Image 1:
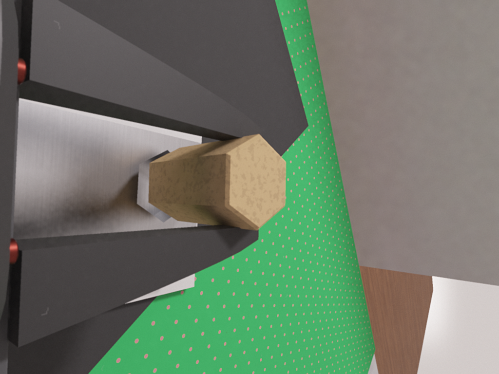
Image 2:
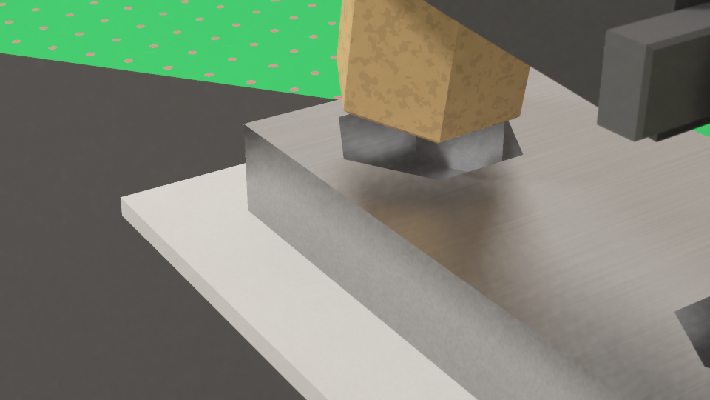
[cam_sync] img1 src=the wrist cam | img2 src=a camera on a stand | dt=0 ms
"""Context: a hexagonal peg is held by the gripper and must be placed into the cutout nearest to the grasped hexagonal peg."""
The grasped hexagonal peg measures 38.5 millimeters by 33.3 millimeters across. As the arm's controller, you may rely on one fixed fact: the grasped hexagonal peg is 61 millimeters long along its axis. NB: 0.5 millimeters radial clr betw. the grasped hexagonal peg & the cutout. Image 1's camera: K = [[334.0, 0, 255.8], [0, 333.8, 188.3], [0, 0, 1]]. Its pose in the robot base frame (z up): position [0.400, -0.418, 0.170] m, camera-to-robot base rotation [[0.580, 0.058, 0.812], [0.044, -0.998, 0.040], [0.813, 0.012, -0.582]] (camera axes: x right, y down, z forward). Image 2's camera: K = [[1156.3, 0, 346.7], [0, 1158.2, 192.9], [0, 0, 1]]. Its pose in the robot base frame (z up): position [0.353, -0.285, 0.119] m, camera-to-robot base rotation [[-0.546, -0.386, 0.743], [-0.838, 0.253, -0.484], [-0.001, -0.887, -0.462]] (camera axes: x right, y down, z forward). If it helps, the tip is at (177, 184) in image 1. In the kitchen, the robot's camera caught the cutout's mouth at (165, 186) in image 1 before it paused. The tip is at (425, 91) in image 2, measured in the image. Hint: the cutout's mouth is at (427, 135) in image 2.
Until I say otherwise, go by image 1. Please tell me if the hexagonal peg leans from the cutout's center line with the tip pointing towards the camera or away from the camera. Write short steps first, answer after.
If it were straight, the hexagonal peg would be seen about 41° from end-on
It's seen about 31° from end-on
Its back end leans 41 - 31 = 10° towards the camera, so its tip points away from the camera
Answer: Away
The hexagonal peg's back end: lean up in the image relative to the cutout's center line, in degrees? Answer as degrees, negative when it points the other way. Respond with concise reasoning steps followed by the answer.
Tip at (177, 184)
50 mm back along its center line: (241, 182)
If it were straight, that would be at (254, 184)
The difference has a component of 2.0 px up in the image
At about 2.33 px/mm, that's 2.0 / 2.33 = 0.9 mm
Its back end leans asin(0.9 / 50) = 1° that way, so its tip points down in the image
Answer: 1
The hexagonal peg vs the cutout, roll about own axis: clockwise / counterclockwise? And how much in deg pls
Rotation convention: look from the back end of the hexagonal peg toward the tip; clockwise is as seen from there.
Counterclockwise, 1°
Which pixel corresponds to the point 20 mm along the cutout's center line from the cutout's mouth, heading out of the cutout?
(191, 186)
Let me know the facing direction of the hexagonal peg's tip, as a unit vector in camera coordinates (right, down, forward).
[-0.70, 0.00, 0.71]
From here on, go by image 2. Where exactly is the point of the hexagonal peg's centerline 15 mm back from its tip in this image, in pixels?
(435, 22)
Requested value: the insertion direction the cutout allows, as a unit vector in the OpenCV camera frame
[0.00, 0.89, 0.46]
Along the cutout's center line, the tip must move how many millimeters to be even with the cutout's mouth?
9.5 mm
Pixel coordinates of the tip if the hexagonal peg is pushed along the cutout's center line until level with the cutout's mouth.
(423, 136)
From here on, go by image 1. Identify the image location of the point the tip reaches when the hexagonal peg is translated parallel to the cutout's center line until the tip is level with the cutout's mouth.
(165, 184)
